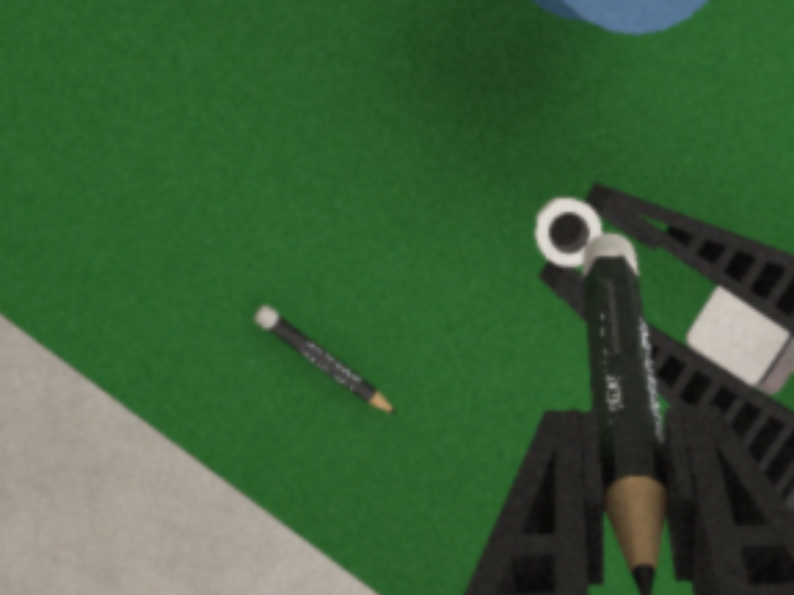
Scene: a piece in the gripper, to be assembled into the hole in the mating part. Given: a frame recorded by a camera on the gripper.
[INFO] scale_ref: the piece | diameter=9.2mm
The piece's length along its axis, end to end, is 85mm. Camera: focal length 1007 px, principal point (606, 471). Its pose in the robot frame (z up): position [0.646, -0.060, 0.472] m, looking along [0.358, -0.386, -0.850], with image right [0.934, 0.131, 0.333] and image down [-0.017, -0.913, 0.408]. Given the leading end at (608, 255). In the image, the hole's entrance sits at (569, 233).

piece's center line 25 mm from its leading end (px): (616, 325)
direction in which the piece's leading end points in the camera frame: [-0.05, -0.61, 0.79]
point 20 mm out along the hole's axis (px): (572, 237)

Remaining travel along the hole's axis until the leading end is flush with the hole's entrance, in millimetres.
Unclear from nearly end-on: about 44 to 70 mm. A side view would help.
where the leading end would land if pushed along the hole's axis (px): (589, 238)
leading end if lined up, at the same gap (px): (582, 248)
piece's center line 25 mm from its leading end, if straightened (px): (620, 266)

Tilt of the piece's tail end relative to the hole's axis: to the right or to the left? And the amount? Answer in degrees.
1.2 degrees left

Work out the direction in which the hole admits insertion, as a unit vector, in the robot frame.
[0.28, -0.13, -0.95]

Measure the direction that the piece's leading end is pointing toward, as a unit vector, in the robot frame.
[0.25, 0.24, -0.94]

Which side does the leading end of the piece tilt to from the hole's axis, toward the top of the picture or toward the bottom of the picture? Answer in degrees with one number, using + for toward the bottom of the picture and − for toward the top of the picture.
-21.6

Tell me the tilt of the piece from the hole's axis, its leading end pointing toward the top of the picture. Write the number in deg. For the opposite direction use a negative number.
21.6

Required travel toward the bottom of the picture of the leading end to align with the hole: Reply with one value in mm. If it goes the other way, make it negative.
-1.3

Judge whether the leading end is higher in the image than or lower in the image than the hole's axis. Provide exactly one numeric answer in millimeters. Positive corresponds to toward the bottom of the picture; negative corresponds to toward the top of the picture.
1.3

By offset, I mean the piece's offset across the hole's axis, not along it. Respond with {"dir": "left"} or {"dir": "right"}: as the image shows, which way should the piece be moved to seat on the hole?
{"dir": "left"}

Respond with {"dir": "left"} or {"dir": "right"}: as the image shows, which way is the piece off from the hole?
{"dir": "right"}
